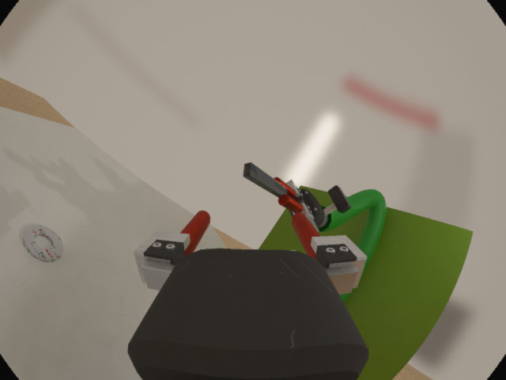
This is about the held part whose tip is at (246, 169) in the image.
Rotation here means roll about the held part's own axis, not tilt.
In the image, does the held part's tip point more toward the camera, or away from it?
toward
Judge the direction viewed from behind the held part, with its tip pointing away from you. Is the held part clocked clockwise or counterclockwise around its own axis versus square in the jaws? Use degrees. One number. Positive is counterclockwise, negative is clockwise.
28
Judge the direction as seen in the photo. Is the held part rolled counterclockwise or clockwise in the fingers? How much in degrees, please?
28 degrees clockwise
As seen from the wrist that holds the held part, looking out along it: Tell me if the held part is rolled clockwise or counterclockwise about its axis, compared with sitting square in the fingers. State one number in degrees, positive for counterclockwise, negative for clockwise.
28
